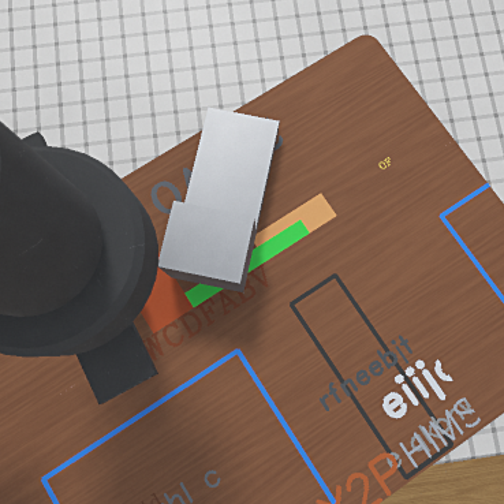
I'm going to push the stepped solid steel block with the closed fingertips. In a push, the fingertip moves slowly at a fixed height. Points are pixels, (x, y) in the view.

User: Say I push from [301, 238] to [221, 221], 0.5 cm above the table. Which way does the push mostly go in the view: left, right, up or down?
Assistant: left

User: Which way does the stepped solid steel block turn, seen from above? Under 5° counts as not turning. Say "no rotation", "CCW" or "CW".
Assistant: no rotation
